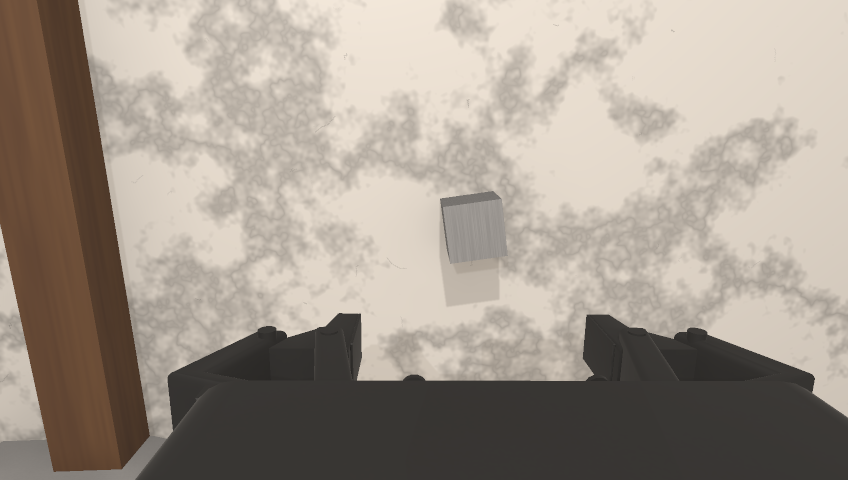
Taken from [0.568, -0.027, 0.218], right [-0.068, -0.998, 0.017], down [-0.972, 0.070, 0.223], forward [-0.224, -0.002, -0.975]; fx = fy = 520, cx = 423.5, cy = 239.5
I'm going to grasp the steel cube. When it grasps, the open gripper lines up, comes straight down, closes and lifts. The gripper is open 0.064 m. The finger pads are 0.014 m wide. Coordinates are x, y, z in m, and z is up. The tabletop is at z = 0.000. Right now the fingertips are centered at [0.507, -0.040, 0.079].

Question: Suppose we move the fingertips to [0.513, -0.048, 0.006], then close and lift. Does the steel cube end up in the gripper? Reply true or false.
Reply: true
